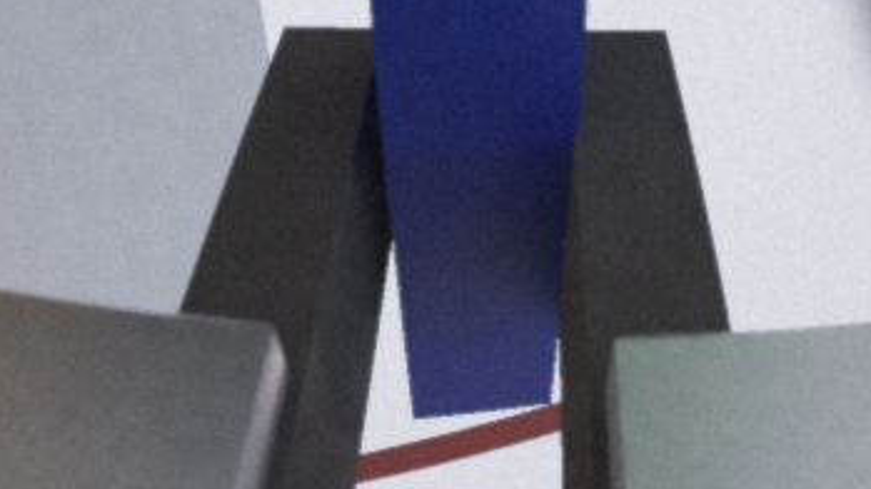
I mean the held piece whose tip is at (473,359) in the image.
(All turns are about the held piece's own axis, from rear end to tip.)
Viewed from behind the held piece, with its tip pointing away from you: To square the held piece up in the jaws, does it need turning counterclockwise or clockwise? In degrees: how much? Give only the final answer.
10 deg clockwise
